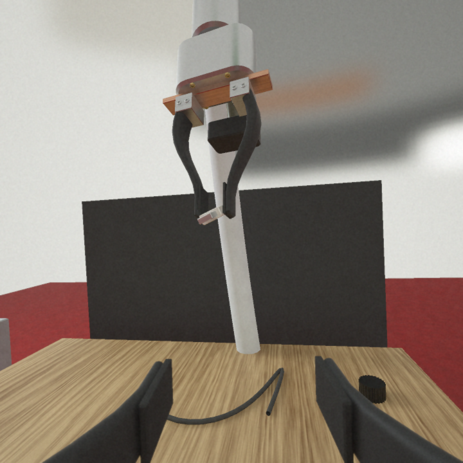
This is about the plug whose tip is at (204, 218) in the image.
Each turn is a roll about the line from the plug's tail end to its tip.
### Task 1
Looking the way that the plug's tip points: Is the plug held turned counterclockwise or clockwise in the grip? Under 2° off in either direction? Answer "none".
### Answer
Clockwise
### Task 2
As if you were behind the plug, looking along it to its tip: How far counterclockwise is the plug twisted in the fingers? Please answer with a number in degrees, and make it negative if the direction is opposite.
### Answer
-18
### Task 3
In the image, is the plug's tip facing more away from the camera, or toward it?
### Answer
Toward
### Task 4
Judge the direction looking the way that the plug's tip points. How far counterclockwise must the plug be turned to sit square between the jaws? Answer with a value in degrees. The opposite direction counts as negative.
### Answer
18
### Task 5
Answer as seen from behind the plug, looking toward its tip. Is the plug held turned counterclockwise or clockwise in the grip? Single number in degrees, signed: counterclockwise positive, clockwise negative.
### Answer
-18
